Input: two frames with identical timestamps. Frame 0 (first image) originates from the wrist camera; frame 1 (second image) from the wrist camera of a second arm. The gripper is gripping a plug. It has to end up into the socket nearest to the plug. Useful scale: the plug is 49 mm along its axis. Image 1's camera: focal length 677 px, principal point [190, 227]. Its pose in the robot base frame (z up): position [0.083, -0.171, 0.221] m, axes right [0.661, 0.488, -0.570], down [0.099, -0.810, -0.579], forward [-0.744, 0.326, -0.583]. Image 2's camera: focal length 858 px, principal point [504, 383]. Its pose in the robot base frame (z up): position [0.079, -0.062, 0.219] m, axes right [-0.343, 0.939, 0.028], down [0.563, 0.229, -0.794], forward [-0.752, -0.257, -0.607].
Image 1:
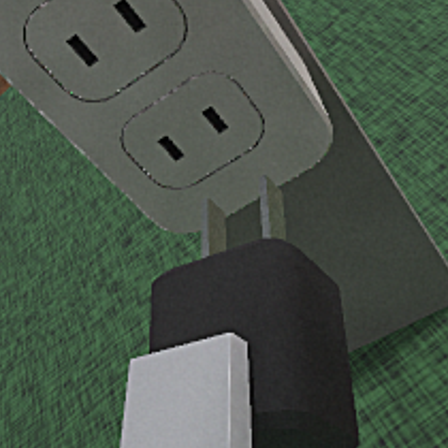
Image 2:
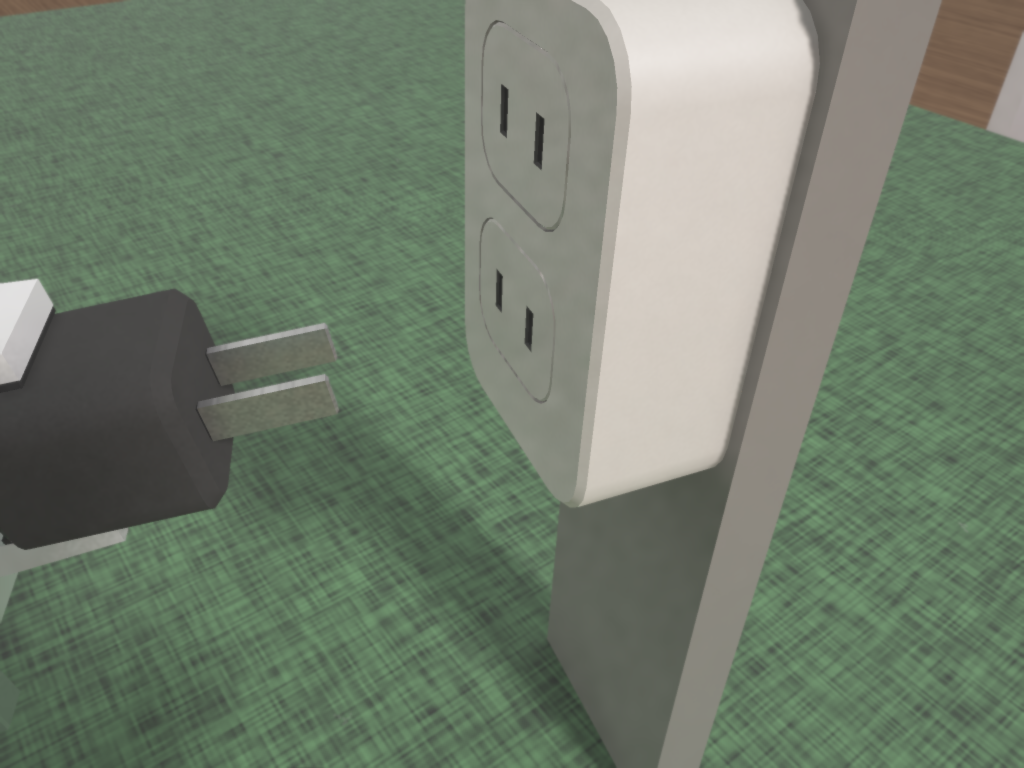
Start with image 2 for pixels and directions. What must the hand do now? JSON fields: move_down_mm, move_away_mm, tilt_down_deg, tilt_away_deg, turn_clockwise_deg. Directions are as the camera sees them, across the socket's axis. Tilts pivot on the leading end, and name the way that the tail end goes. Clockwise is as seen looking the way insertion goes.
{"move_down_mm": -3.0, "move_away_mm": 9.6, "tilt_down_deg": 0, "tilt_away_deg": -17, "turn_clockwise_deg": 0}
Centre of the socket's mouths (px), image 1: [193, 134]
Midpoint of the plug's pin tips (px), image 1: [241, 194]
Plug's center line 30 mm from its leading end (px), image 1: [248, 339]
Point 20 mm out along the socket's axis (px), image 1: [202, 186]
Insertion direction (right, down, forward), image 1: [-0.09, -0.66, 0.75]
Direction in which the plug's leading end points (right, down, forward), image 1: [0.00, -0.84, 0.54]
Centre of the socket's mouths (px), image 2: [513, 309]
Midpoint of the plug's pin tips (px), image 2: [333, 366]
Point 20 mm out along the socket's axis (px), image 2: [400, 332]
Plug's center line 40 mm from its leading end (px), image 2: [61, 425]
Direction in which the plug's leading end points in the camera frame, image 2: [0.98, -0.21, 0.04]
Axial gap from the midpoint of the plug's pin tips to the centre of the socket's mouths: 33 mm
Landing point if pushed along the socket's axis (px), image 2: [538, 323]
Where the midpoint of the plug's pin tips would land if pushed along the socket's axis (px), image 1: [219, 103]

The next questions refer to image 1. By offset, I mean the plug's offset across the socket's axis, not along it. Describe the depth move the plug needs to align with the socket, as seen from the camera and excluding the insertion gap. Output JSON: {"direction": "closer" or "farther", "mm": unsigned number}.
{"direction": "farther", "mm": 7}
